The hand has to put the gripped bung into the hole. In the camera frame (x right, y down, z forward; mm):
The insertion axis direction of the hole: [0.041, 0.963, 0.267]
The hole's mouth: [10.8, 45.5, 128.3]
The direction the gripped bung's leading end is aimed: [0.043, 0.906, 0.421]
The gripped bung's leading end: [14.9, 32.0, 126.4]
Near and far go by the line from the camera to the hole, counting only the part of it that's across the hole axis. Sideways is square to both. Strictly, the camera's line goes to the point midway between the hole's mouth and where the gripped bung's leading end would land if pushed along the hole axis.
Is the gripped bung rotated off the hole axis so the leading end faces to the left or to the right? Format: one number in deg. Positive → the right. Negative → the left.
-1
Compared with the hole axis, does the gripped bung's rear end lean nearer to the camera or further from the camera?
Nearer
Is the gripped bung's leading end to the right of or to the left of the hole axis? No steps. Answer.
Right
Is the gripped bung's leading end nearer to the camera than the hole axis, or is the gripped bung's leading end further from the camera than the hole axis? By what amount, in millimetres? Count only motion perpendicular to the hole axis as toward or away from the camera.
2 mm further
